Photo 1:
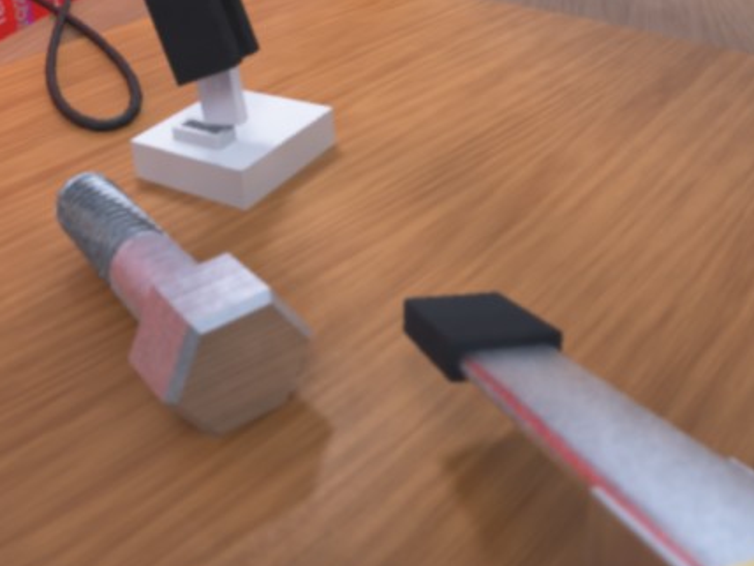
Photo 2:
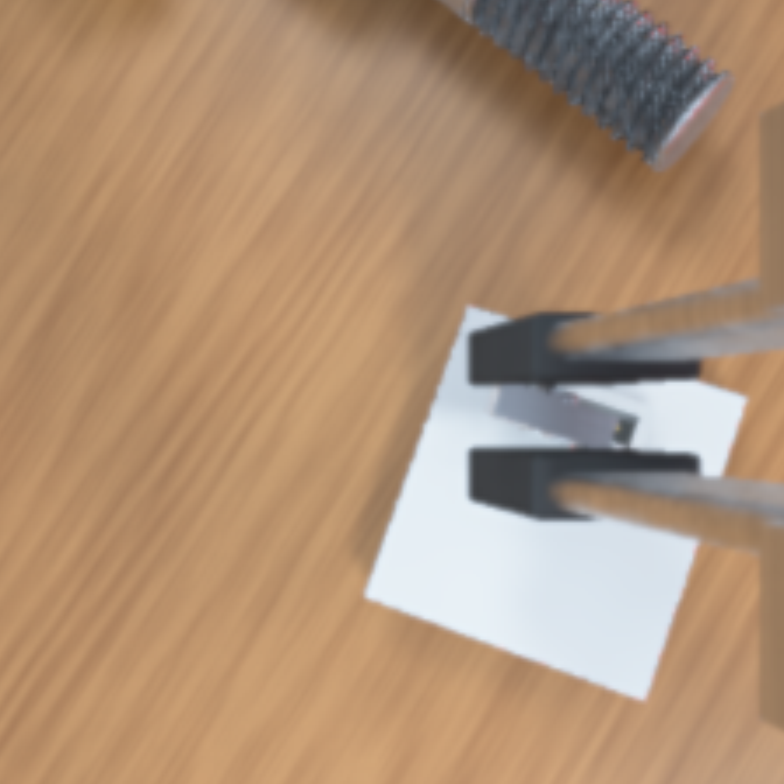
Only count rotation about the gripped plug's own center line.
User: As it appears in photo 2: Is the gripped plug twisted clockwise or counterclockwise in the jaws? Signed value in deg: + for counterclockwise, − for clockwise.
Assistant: -19
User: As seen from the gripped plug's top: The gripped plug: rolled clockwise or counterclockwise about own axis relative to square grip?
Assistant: Clockwise
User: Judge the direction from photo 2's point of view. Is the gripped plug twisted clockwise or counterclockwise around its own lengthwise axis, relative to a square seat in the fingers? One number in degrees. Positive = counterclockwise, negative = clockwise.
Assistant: -19
